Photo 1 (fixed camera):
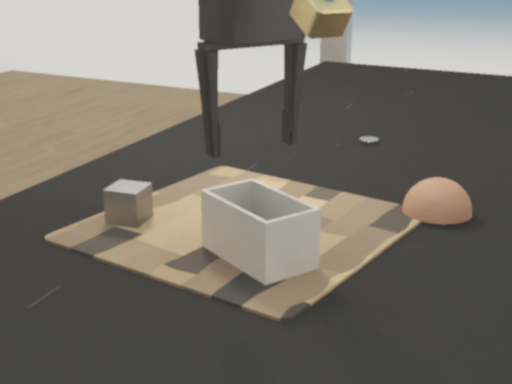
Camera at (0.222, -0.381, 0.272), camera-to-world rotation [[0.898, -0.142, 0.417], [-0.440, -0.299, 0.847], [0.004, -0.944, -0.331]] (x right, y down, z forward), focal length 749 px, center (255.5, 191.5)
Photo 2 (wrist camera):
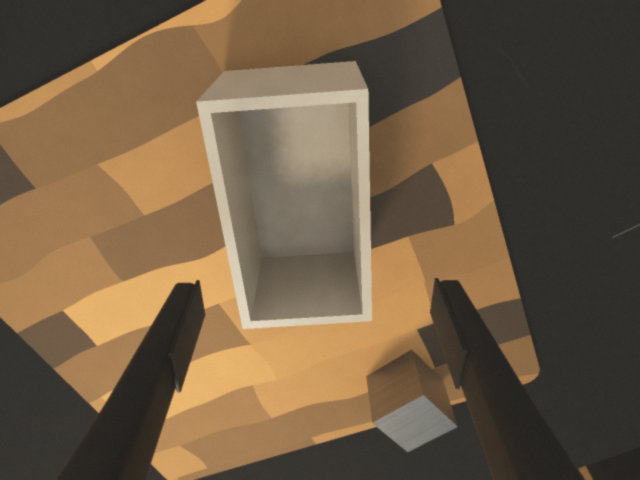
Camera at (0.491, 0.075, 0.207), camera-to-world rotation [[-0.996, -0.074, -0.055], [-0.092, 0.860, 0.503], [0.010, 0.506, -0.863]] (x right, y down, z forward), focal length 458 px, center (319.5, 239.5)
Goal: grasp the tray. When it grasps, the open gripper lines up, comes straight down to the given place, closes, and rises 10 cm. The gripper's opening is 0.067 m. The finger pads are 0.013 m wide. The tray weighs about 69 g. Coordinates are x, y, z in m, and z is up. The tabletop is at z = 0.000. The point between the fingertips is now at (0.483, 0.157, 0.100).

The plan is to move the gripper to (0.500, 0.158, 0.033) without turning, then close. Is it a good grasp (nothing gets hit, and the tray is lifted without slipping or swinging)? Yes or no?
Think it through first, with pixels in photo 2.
Open fingertips: (195, 198) and (355, 197)
Their height above the table: 0.033 m
Way in: a finger hits the tray at (361, 206).
Answer: No
